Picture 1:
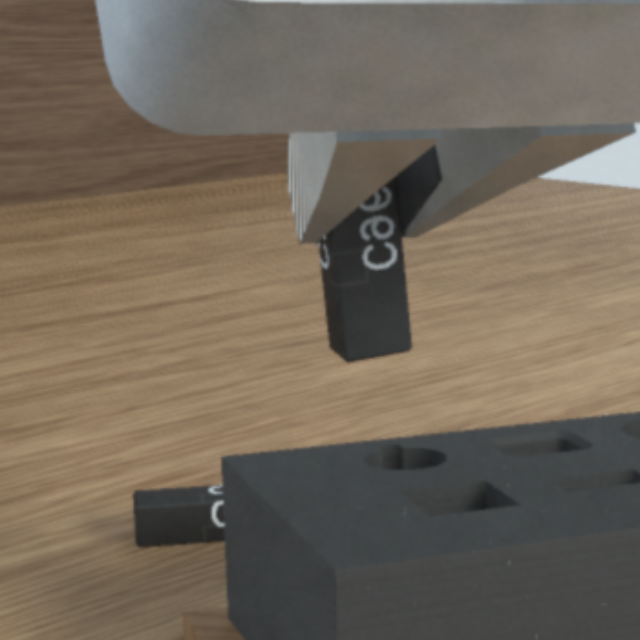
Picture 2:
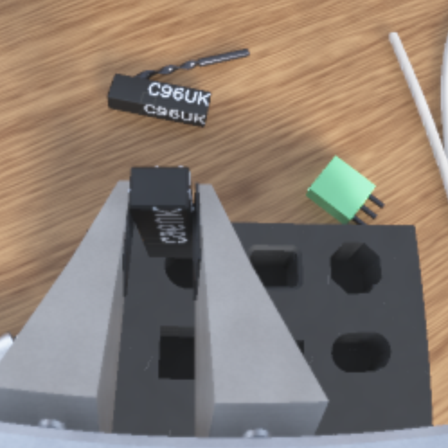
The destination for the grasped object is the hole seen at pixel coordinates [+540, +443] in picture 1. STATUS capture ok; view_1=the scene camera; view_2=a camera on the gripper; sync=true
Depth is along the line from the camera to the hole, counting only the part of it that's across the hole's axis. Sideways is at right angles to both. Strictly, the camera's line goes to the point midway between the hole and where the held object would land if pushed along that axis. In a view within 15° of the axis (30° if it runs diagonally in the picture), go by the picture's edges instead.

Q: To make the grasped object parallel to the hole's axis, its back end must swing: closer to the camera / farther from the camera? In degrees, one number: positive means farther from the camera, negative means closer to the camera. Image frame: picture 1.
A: 5

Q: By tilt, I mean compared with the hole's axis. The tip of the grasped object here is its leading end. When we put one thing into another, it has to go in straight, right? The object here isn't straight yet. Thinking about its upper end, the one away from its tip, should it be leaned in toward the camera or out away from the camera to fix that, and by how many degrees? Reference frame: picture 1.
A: Out away from the camera, 5 degrees.

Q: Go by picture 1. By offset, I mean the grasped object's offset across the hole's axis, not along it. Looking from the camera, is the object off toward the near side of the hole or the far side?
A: Near side

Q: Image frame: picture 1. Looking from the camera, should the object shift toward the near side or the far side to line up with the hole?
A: Far side
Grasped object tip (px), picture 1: (371, 351)
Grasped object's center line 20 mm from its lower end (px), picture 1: (362, 268)
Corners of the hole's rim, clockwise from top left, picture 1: (490, 439), (564, 431), (590, 446), (515, 455)
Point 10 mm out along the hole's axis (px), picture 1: (540, 404)
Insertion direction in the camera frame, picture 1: [-0.02, 0.97, 0.24]
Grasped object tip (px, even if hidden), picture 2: (172, 241)
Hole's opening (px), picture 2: (275, 267)
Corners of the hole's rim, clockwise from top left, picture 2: (250, 248), (298, 249), (299, 286), (251, 285)
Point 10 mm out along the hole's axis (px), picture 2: (280, 259)
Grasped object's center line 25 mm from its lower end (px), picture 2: (167, 219)
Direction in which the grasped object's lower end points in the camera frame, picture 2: [0.09, 0.46, 0.88]
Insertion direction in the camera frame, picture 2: [-0.01, 0.52, 0.86]
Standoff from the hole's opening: 26.7 mm
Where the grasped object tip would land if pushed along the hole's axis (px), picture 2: (170, 263)
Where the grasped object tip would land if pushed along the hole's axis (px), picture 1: (373, 461)
